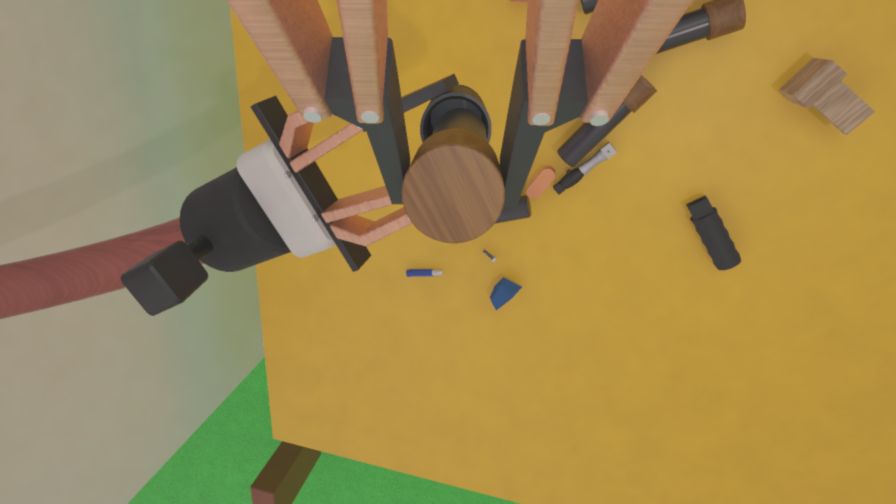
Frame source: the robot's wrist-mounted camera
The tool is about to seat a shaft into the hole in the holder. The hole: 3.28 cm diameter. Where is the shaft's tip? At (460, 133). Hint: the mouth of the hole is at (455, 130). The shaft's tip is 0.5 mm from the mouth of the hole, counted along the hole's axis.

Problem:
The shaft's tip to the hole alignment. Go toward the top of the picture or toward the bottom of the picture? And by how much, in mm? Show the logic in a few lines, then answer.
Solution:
Tip at (460, 133), hole at (455, 130)
Gap along the axis ≈ 0.5 mm
Pushed straight in, it lands at (460, 133)
Its miss has a component of 3.6 px toward the bottom of the picture
Scale that way ≈ 1.85 px/mm
Offset = 3.6 / 1.85 = 1.9 mm
Answer: 1.9 mm up

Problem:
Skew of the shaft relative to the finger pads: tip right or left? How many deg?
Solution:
2 deg right

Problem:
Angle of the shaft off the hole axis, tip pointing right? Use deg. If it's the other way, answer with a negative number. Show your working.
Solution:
Tip at (460, 133)
50 mm back along its center line: (457, 153)
If it were straight, that would be at (460, 151)
The difference has a component of 2.4 px left
At about 2.2 px/mm, that's 2.4 / 2.2 = 1.1 mm
Its tail end leans asin(1.1 / 50) = 1° that way, so its tip points right
Answer: 1

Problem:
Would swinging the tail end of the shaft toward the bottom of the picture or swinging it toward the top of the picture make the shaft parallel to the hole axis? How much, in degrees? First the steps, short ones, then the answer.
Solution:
Tip at (460, 133)
50 mm back along its center line: (457, 153)
If it were straight, that would be at (460, 151)
The difference has a component of 2.1 px toward the bottom of the picture
At about 2.2 px/mm, that's 2.1 / 2.2 = 1.0 mm
Its tail end leans asin(1.0 / 50) = 1° that way, so its tip points toward the top of the picture
Answer: 1 deg up

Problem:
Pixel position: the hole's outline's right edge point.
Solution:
(485, 130)

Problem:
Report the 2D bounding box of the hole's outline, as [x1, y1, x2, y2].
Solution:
[426, 99, 485, 159]
